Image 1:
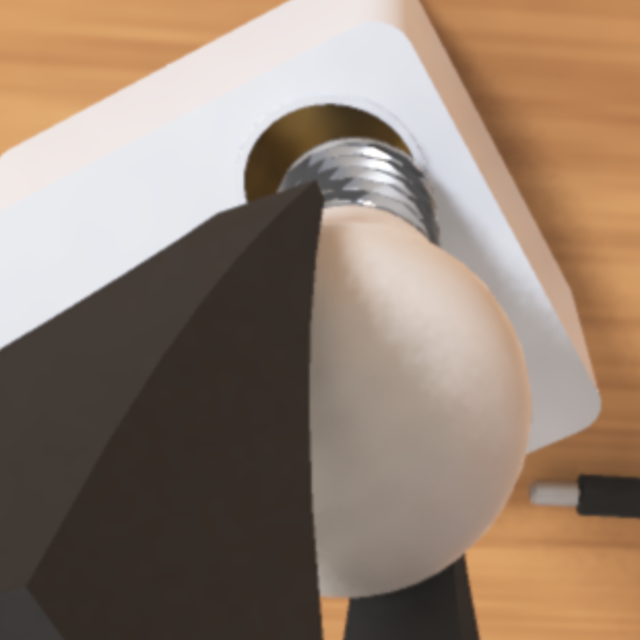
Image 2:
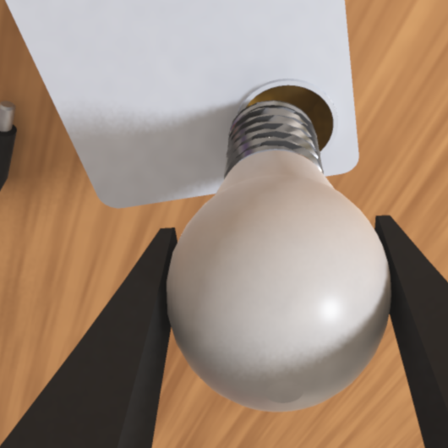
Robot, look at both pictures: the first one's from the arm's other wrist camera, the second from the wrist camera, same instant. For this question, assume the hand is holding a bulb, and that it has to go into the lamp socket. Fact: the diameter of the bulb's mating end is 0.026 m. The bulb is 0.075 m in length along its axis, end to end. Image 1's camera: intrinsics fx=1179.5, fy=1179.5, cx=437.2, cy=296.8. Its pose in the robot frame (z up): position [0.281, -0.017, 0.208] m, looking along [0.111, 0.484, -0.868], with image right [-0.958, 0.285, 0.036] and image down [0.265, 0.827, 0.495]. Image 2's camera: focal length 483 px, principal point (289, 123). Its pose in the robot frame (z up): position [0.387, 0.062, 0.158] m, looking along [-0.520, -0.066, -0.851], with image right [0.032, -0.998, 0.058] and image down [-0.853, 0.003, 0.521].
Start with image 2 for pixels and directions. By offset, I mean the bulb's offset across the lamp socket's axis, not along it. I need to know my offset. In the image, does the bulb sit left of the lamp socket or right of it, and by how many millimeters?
Left of it, 4.6 mm
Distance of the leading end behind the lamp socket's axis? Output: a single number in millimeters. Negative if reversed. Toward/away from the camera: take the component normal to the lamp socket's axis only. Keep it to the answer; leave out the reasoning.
2.2
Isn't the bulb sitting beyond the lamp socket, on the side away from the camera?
Yes
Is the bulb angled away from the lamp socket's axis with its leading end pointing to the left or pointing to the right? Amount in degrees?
0°
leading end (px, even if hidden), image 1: (356, 209)
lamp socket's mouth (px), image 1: (331, 186)
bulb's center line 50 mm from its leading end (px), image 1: (346, 388)
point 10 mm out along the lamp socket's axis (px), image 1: (328, 214)
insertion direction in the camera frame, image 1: [-0.04, -0.50, 0.87]
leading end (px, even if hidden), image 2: (272, 136)
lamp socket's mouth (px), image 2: (287, 126)
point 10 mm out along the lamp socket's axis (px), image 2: (289, 146)
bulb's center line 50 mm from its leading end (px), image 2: (278, 269)
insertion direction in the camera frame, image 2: [-0.06, -0.52, 0.85]
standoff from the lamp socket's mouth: 1.1 mm
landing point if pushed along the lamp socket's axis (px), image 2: (272, 134)
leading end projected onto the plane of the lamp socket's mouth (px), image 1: (356, 206)
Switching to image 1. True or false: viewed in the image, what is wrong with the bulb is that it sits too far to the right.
True
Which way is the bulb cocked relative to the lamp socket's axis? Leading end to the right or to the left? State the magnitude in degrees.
0°
